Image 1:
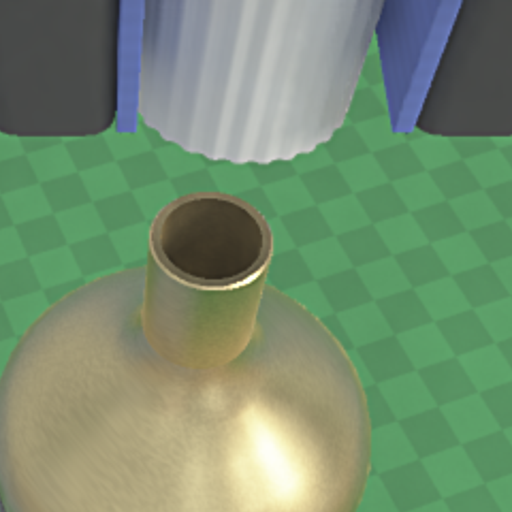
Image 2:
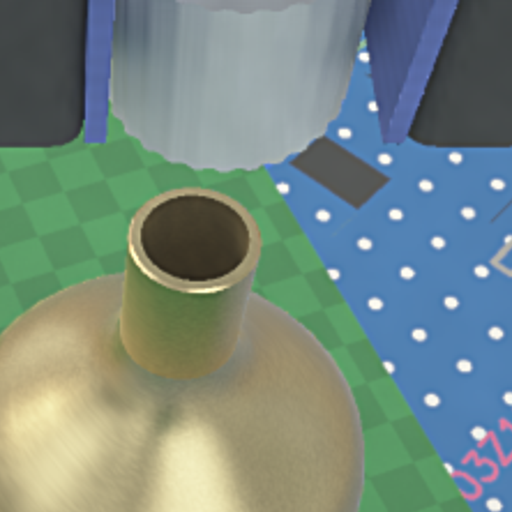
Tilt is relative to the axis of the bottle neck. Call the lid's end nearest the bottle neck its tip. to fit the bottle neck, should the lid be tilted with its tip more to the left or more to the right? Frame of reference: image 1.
right
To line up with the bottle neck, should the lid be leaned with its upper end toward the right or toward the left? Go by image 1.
Its upper end should be leaned toward the left.
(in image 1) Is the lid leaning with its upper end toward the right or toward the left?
Its upper end is leaning toward the right.
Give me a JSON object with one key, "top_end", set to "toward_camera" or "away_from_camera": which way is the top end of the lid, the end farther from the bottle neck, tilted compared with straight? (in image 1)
{"top_end": "away_from_camera"}
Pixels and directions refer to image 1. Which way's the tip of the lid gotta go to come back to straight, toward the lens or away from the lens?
Away
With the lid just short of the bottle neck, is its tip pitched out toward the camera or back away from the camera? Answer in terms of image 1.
Out toward the camera
